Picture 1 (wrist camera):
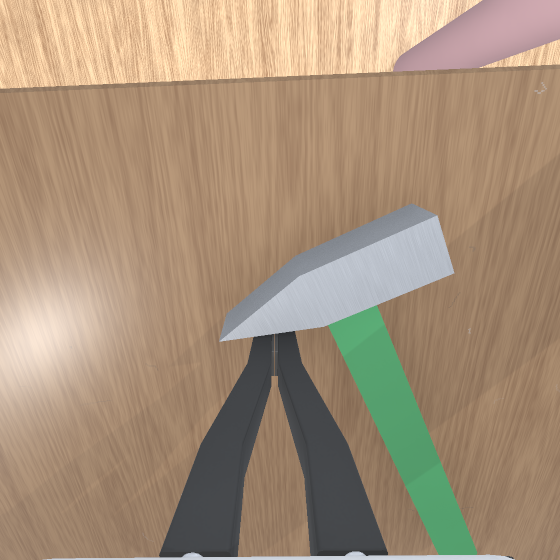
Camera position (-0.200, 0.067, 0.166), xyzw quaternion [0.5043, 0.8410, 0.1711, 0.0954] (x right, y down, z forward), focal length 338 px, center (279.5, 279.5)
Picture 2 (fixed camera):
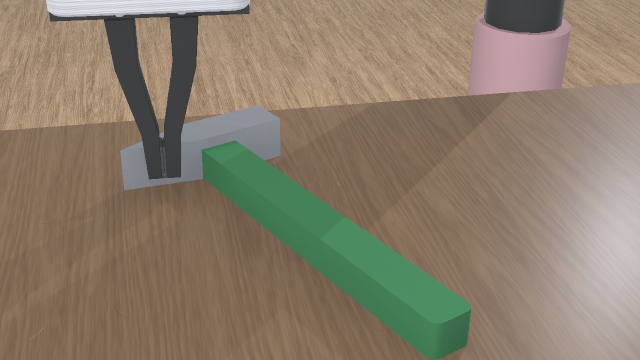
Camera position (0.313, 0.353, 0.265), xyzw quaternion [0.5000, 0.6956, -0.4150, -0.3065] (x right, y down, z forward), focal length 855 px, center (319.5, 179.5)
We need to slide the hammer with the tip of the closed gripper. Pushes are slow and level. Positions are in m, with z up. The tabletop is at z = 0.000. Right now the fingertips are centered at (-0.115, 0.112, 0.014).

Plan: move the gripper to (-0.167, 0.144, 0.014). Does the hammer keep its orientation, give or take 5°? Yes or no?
Yes
